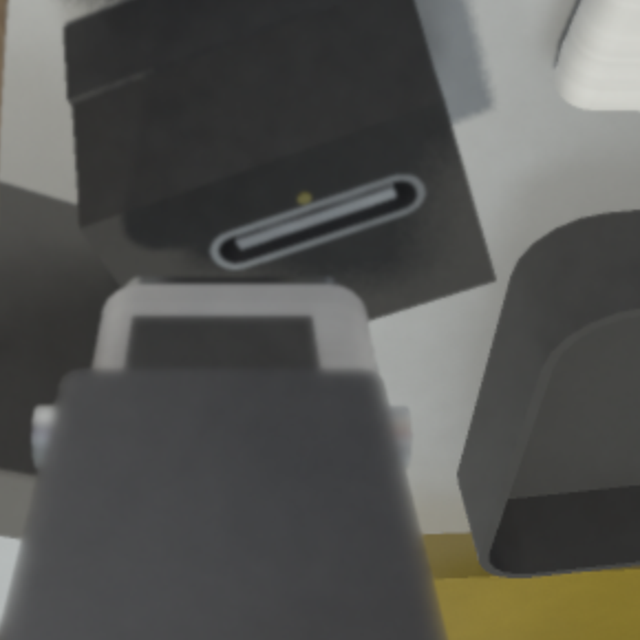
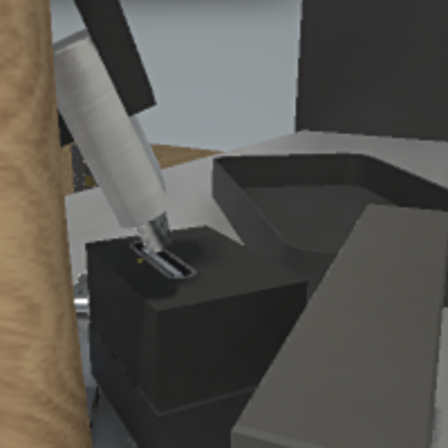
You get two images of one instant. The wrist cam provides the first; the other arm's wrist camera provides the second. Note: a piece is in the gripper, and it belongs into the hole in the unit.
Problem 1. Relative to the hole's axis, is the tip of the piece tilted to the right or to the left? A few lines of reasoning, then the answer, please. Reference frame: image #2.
Tip at (156, 225)
30 mm back along its center line: (102, 115)
If it were straight, that would be at (154, 102)
The difference has a component of 51.4 px to the left
At about 4.38 px/mm, that's 51.4 / 4.38 = 11.7 mm
Its rear end leans asin(11.7 / 30) = 23° that way, so its tip points to the right
=> right

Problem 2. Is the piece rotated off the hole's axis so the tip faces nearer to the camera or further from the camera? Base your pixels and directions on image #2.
further

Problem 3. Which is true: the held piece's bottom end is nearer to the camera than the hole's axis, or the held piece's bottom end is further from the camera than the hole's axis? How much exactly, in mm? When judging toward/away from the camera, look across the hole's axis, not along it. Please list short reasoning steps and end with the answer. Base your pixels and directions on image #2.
Image #2: tip at (156, 225), hole at (160, 258)
Image #1: tip at (233, 295), hole at (316, 223)
Let g be the gap along the axis, d the offset away from image #2's camera, and s the offset to the right in image #2
s ≈ -0.9 mm
In image #2 it looks 8.2 mm out along the axis: 0.94 g + 0.34 d = 8.2
In image #1 it looks -13.2 mm across the axis (right is positive): 0.97 d - 0.26 s = -13.2
Solving: g = 13.7 mm, d = -13.8 mm
=> 13.8 mm nearer

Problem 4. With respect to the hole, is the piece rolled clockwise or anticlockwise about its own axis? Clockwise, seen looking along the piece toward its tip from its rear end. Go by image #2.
clockwise
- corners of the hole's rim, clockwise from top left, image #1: (212, 242), (411, 175), (420, 203), (227, 268)
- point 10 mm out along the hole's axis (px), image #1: (327, 274)
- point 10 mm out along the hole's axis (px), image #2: (160, 223)
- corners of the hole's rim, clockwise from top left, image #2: (130, 244), (150, 241), (196, 274), (173, 278)
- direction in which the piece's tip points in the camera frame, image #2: [0.39, 0.82, 0.43]
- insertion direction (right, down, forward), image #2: [0.00, 0.95, 0.32]
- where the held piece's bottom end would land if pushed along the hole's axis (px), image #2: (157, 276)
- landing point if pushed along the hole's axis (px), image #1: (222, 223)

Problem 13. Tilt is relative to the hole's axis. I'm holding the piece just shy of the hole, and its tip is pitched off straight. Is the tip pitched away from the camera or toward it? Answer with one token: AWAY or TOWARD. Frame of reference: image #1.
AWAY

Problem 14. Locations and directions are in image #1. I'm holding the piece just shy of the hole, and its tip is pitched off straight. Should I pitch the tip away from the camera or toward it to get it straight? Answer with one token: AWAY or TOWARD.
TOWARD

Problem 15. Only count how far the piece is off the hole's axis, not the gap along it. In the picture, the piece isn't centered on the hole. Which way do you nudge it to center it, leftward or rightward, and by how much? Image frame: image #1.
Rightward, 13.5 mm

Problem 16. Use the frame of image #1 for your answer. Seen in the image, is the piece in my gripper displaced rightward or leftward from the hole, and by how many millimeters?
Leftward, 13.5 mm
